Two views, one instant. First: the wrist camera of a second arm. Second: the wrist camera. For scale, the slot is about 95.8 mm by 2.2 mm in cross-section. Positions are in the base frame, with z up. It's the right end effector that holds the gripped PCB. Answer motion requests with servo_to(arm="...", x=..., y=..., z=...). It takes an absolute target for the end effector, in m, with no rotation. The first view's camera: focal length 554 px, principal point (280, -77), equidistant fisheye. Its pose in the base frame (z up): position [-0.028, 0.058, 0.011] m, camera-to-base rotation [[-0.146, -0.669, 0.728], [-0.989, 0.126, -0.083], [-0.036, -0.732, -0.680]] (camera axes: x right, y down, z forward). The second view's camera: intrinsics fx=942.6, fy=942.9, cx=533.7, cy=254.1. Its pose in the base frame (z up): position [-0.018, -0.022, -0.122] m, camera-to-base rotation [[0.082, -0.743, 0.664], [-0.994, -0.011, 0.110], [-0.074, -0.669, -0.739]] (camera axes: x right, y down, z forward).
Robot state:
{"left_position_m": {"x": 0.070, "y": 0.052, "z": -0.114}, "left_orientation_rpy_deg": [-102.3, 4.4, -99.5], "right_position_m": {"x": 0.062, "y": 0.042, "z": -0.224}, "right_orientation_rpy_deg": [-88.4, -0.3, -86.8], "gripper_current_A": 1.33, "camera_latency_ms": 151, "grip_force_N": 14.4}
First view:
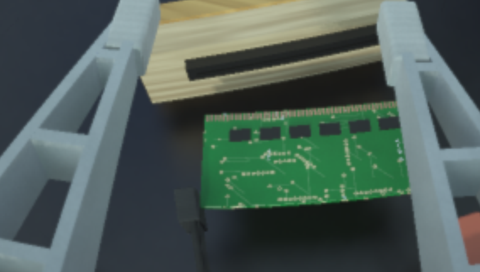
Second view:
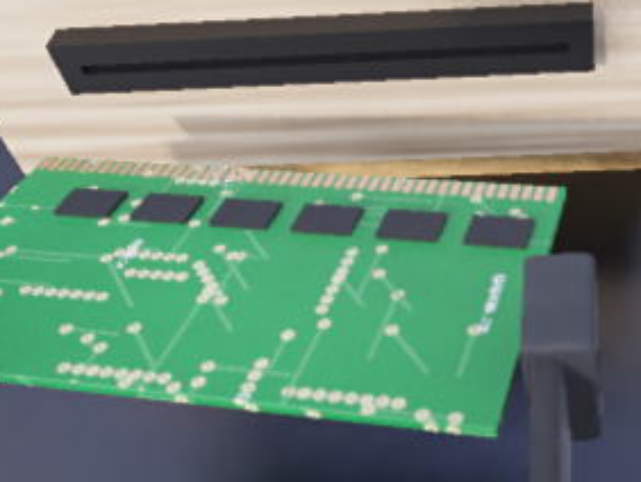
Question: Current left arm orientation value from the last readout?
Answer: [-102.3, 4.4, -99.5]
